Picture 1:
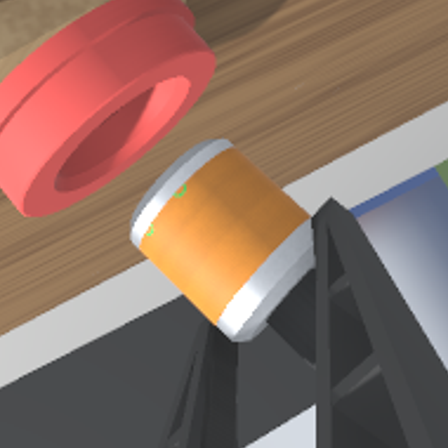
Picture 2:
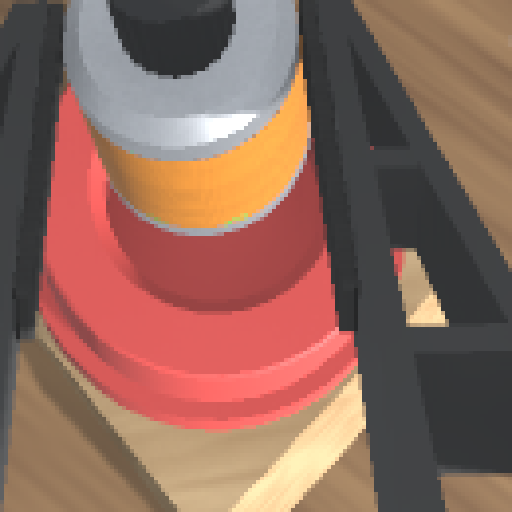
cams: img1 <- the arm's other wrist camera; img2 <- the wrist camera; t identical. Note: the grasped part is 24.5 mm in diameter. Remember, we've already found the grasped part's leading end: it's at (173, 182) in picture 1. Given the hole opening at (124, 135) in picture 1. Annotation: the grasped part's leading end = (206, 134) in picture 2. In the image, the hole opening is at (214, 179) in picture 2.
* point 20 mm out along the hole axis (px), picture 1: (194, 217)
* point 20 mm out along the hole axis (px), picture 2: (216, 111)
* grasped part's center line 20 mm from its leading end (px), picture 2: (186, 58)
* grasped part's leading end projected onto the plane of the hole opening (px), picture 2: (205, 176)
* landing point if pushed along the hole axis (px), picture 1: (129, 130)
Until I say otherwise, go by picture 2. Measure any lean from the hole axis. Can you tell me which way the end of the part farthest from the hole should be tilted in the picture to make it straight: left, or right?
Right
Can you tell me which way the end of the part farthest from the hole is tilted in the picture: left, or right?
Left
